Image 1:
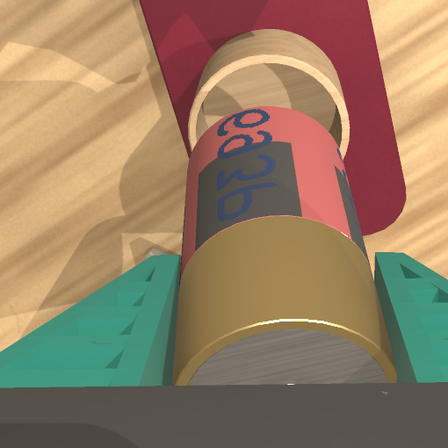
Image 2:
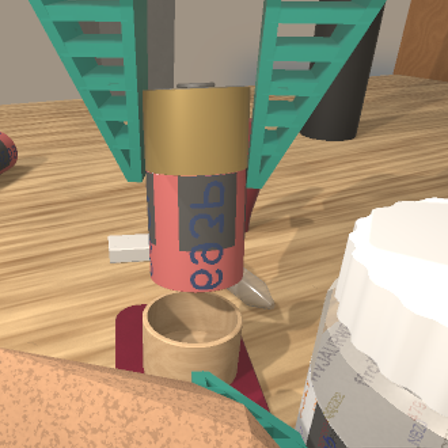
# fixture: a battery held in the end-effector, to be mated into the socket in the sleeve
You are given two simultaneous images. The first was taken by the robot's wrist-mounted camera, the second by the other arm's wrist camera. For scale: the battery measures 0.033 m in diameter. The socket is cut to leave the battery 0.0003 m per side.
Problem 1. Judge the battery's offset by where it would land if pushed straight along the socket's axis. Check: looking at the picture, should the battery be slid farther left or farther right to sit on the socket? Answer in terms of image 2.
Farther left

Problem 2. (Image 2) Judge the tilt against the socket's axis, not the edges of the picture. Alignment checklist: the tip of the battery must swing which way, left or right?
left

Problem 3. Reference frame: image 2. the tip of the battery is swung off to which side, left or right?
right

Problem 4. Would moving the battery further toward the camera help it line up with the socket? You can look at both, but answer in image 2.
Yes

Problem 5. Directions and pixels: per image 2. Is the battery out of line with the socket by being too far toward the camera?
No

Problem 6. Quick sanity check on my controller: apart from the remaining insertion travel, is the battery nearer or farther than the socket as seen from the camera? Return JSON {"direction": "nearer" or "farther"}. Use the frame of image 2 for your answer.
{"direction": "farther"}

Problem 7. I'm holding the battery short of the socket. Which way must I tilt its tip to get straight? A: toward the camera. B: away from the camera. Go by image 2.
B
